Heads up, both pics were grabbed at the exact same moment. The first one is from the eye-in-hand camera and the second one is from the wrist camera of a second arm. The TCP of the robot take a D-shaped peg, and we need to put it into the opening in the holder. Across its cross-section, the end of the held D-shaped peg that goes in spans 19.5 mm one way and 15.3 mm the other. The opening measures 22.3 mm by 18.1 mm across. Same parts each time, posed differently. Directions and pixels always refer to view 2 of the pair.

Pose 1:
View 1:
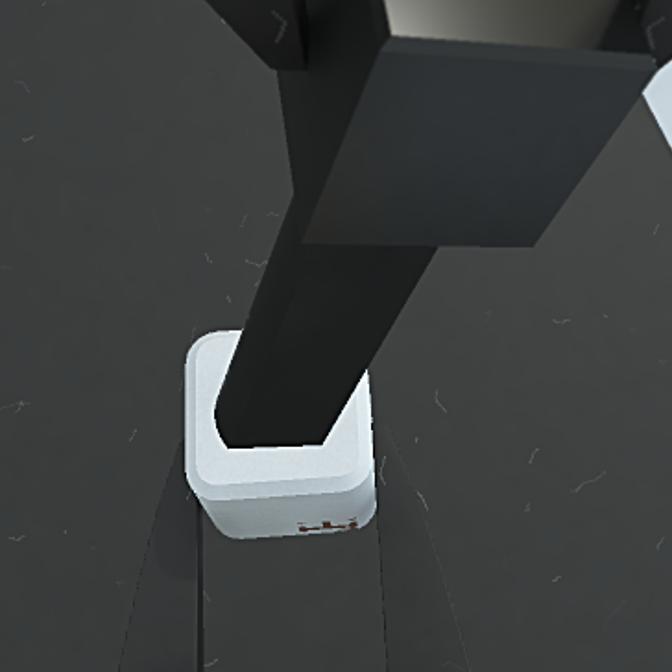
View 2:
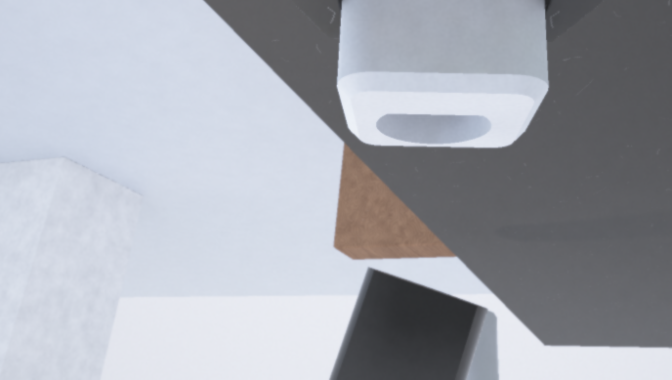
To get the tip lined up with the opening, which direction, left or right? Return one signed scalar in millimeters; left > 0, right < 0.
-0.7
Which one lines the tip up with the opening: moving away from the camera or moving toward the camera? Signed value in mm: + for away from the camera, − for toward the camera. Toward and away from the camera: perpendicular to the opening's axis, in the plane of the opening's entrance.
15.5

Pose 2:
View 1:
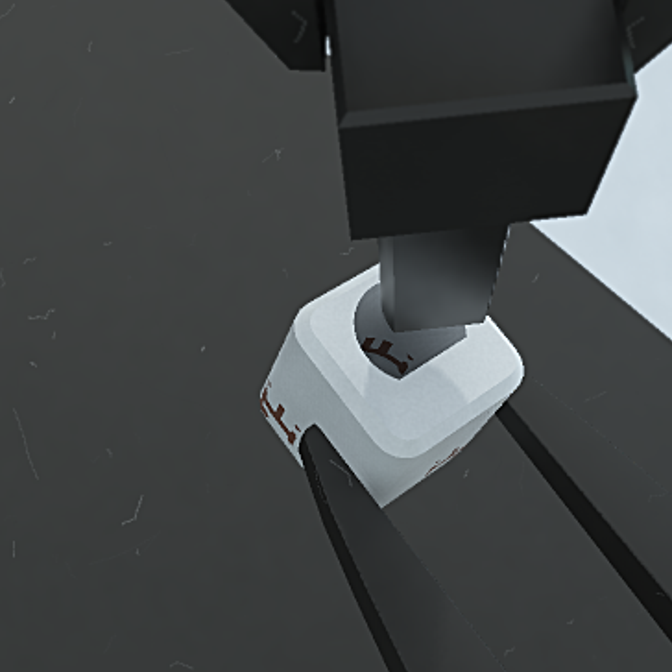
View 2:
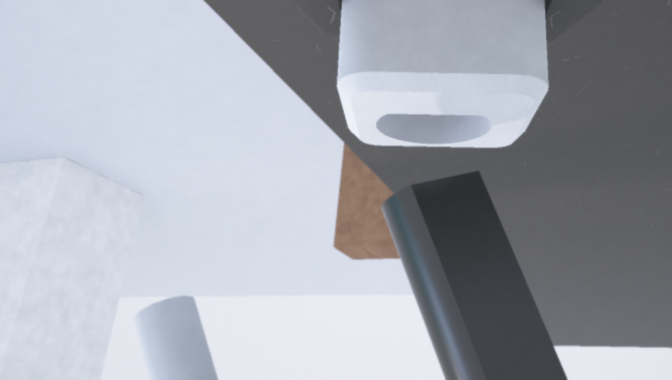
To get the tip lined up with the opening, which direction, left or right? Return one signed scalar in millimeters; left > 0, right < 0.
-0.5
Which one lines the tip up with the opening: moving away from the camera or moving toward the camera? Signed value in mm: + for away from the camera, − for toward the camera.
0.5

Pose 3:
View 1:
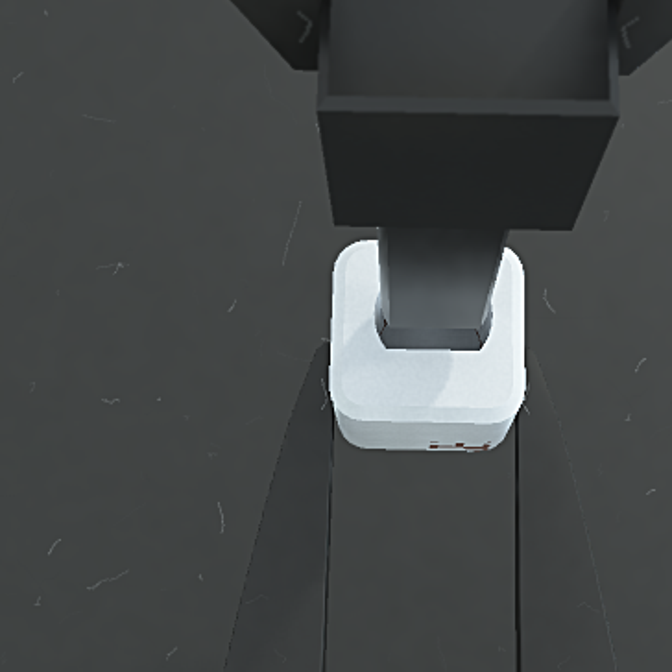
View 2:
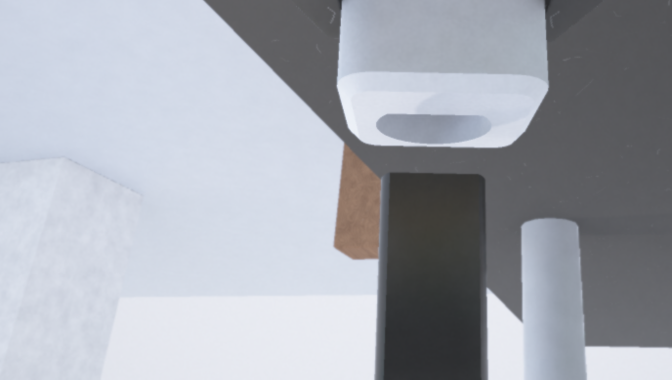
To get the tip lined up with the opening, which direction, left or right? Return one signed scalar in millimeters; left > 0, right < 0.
0.0
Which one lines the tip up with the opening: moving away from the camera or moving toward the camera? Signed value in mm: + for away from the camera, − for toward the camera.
0.0

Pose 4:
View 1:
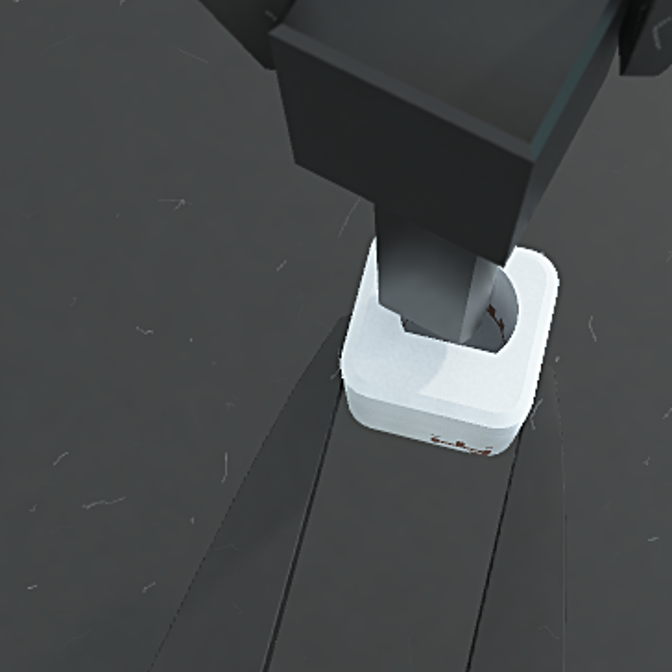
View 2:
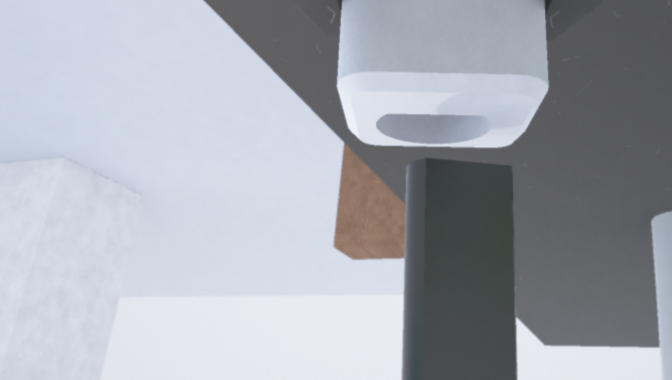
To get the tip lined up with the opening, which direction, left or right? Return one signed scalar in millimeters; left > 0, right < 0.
4.9
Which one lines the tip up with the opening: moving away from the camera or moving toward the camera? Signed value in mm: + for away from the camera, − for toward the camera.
1.7

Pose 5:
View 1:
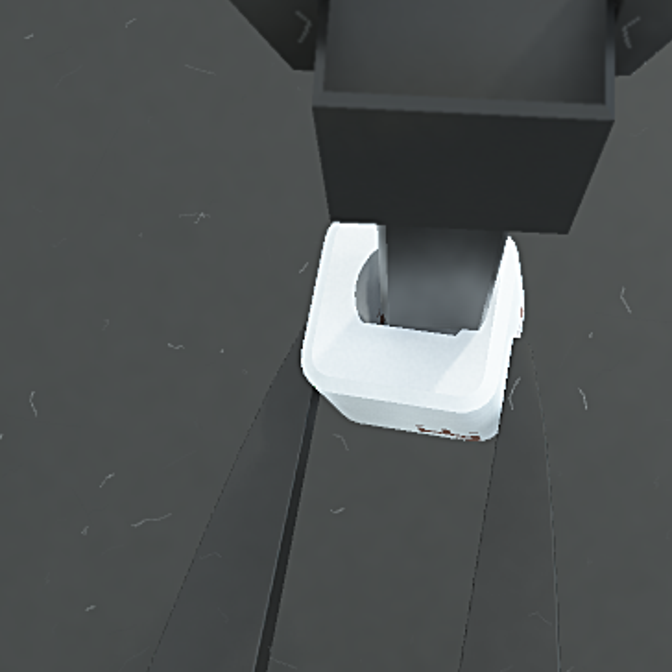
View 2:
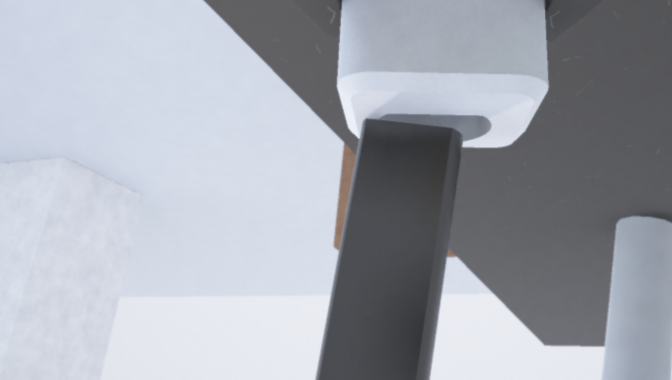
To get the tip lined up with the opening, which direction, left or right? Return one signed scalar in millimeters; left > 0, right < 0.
-4.0
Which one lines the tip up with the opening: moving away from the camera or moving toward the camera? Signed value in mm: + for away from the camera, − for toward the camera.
1.0

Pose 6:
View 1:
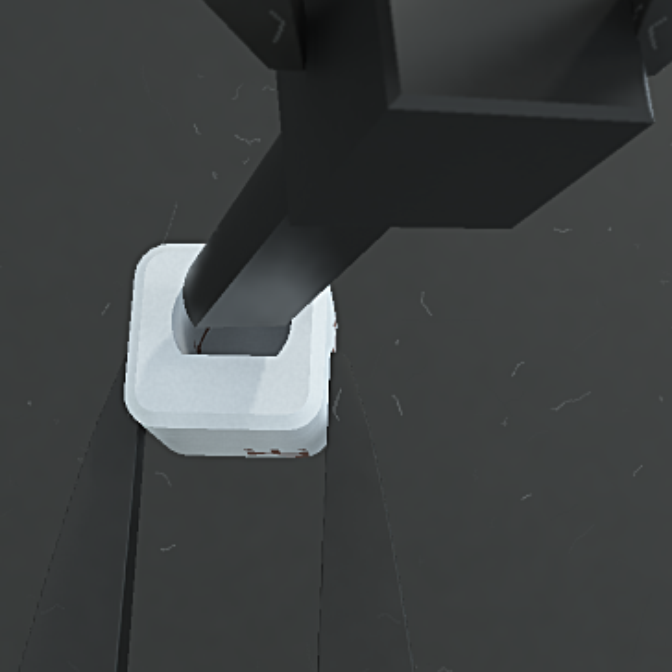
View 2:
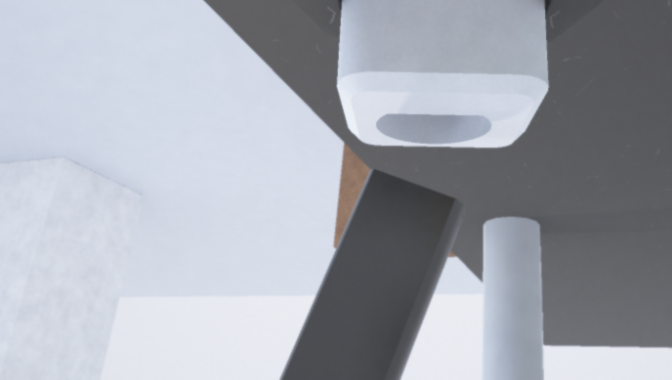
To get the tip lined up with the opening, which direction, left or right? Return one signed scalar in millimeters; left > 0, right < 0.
-2.9
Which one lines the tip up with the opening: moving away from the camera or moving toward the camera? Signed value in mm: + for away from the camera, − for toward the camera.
-0.7
